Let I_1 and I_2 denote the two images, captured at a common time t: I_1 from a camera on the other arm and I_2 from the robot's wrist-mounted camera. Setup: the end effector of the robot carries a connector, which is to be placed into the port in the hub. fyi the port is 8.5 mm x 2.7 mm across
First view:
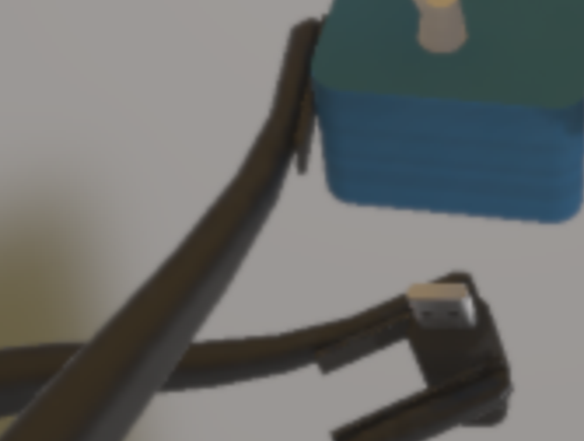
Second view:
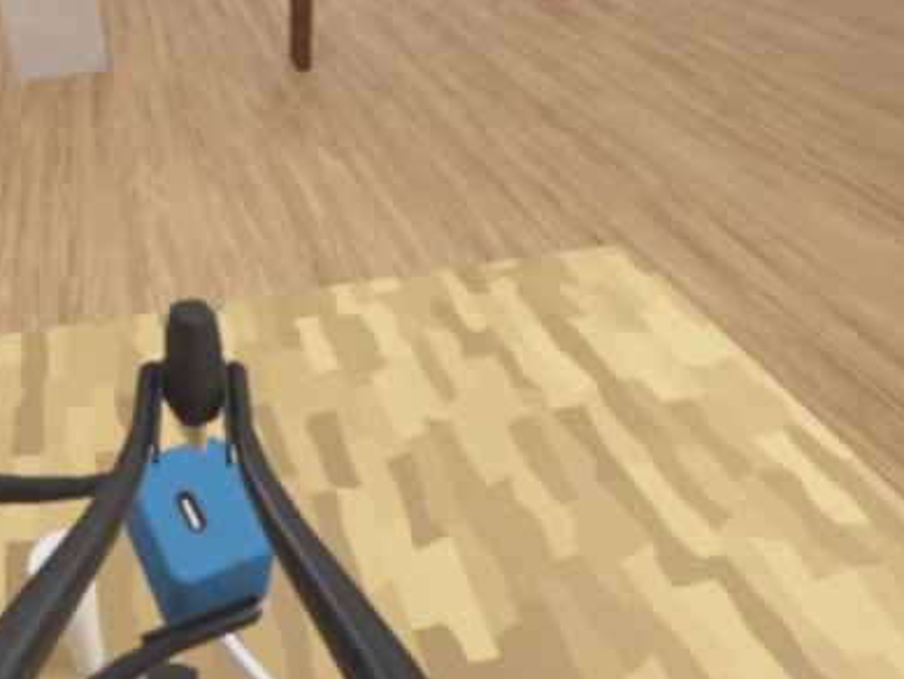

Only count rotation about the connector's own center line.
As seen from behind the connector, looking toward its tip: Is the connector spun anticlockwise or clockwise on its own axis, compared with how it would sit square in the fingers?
Anticlockwise
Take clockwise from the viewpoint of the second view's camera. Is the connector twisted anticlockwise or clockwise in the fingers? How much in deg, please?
Anticlockwise, 25.7°
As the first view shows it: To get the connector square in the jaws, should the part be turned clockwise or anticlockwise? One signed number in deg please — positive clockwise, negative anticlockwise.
-25.7
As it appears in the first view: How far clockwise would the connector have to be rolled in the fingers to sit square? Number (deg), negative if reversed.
-25.7
